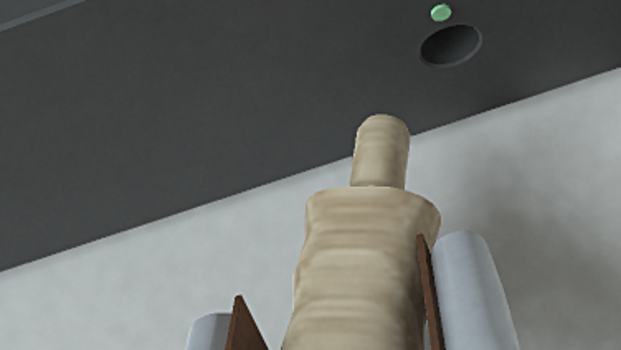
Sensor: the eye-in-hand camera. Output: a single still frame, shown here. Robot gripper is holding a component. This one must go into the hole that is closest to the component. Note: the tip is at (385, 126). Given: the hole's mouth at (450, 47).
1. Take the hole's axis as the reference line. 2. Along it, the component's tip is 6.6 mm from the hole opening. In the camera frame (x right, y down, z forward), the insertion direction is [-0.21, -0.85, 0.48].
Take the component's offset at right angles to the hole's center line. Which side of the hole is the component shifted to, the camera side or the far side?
The far side, 1 mm.
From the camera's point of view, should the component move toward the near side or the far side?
Toward the near side.
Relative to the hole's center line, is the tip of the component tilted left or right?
Right
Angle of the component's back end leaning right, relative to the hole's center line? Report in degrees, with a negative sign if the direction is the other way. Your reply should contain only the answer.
-20
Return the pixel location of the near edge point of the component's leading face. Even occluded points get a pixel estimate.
(381, 114)
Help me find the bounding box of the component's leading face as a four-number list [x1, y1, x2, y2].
[364, 114, 406, 137]
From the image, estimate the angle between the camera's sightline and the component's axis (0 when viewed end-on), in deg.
58°
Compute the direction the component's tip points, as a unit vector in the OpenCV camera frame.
[0.14, -0.89, 0.44]
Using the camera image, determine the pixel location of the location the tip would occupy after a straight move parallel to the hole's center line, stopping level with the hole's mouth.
(371, 76)
